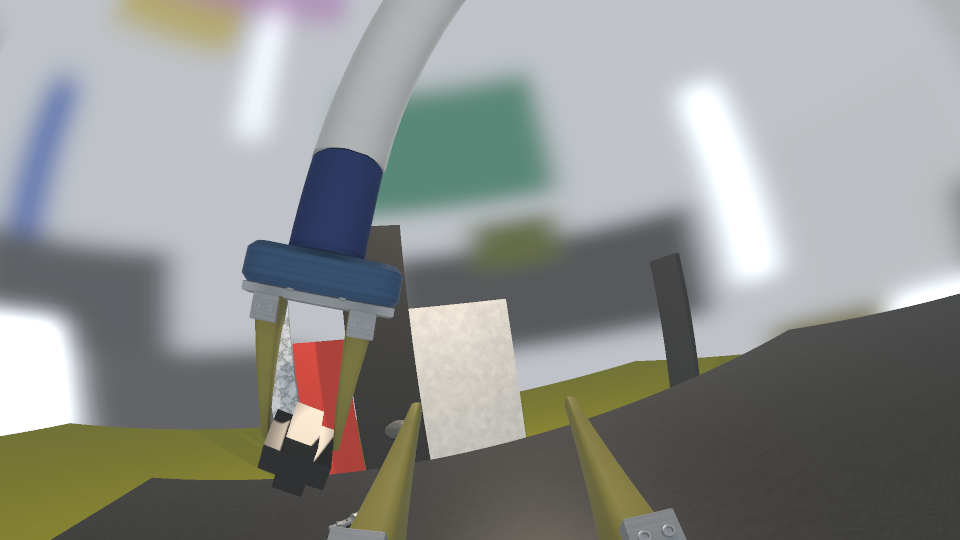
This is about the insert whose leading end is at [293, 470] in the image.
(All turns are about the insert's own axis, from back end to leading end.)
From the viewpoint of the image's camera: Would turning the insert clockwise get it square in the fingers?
No

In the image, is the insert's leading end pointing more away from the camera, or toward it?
Toward

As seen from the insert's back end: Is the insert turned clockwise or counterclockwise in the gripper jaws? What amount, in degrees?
13° counterclockwise

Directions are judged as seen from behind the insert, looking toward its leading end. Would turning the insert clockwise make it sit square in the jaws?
Yes

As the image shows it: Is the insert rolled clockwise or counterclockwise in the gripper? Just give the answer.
Clockwise
